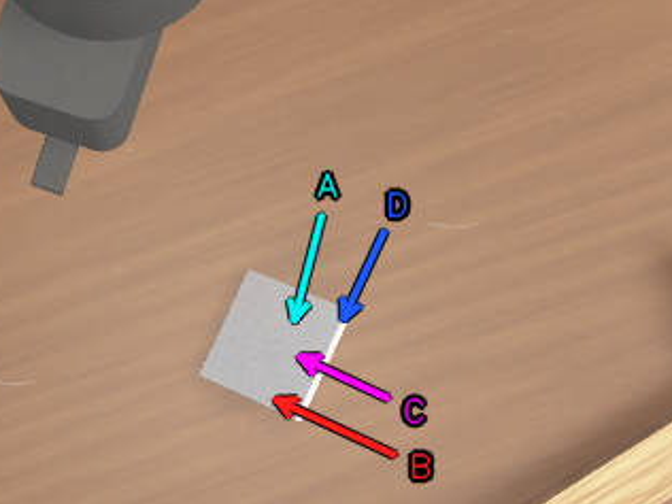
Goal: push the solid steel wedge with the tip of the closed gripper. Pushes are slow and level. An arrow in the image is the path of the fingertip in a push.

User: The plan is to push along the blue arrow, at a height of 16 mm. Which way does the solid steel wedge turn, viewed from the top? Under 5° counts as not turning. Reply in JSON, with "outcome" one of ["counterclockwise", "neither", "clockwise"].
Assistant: {"outcome": "clockwise"}

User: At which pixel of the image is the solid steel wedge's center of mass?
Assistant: (286, 350)

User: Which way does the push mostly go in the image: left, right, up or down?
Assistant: down

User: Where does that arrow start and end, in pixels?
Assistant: From (384, 231) to (343, 318)
